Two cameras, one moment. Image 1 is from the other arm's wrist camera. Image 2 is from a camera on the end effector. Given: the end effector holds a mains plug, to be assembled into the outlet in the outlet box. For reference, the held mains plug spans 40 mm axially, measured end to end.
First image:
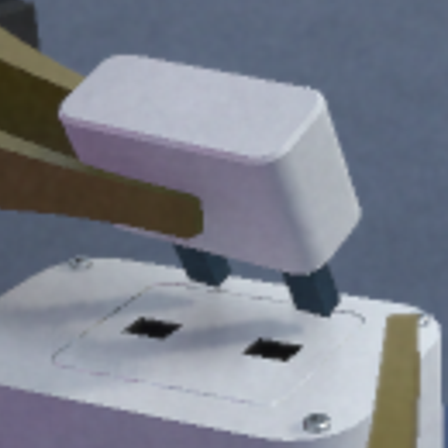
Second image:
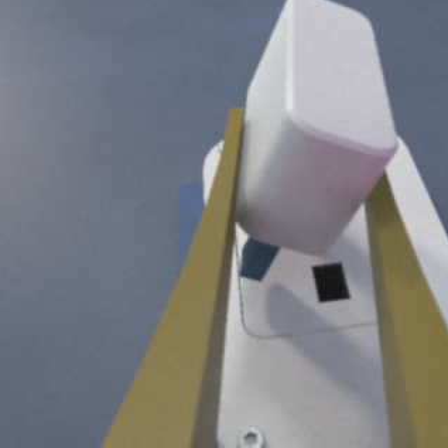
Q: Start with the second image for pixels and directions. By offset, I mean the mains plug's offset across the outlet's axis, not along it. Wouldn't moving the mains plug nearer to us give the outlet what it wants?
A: Yes
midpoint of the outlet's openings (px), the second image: [319, 235]
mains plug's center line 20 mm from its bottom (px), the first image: [227, 202]
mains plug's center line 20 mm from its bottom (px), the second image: [291, 147]
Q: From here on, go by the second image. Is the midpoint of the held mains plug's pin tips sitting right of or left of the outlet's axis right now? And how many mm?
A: 12.8 mm left
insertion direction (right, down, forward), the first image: [0.02, 0.90, 0.43]
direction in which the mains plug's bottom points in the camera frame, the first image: [0.19, 0.68, 0.70]
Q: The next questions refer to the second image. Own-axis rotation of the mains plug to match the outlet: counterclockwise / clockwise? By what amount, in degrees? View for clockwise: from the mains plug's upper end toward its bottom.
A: 8 degrees counterclockwise
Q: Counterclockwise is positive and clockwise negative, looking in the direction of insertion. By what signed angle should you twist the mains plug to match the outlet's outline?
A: +8°
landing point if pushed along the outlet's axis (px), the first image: [265, 309]
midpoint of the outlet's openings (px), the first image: [211, 338]
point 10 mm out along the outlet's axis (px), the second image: [320, 199]
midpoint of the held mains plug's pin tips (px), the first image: [264, 292]
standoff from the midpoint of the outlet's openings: 3.1 mm
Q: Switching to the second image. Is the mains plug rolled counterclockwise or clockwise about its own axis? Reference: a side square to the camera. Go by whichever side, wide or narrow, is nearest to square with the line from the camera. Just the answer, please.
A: counterclockwise
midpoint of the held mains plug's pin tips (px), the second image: [253, 221]
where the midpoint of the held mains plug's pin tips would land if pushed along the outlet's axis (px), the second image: [254, 231]
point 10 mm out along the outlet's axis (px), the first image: [205, 281]
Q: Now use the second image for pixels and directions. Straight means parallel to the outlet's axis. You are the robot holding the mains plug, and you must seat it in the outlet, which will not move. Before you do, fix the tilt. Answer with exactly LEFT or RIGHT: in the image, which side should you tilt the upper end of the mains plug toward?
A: LEFT
